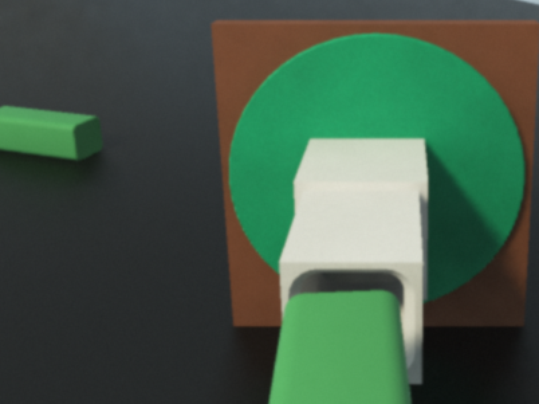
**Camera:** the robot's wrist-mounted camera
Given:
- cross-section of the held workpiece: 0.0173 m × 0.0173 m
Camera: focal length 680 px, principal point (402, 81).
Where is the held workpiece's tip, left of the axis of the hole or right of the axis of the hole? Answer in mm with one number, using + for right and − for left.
-1.2
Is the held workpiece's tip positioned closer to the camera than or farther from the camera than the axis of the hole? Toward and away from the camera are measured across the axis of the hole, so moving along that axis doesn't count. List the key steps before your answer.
Tip at (343, 340), hole at (352, 324)
Gap along the axis ≈ 16.1 mm
Pushed straight in, it lands at (351, 282)
Its miss has a component of 41.8 px closer to the camera
Scale that way ≈ 4.96 px/mm
Offset = 41.8 / 4.96 = 8.4 mm
So: Closer
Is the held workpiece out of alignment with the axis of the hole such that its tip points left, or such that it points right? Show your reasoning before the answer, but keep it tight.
Tip at (343, 340)
10 mm back along its center line: (342, 385)
If it were straight, that would be at (337, 385)
The difference has a component of 5.1 px right
At about 7.2 px/mm, that's 5.1 / 7.2 = 0.7 mm
Its tail end leans asin(0.7 / 10) = 4° that way, so its tip points left
So: Left
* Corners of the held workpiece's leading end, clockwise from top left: (287, 295), (396, 290), (396, 382), (291, 387)
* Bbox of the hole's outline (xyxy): [298, 278, 404, 369]
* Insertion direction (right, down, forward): [0.00, -0.26, 0.97]
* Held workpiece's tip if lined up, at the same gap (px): (345, 387)
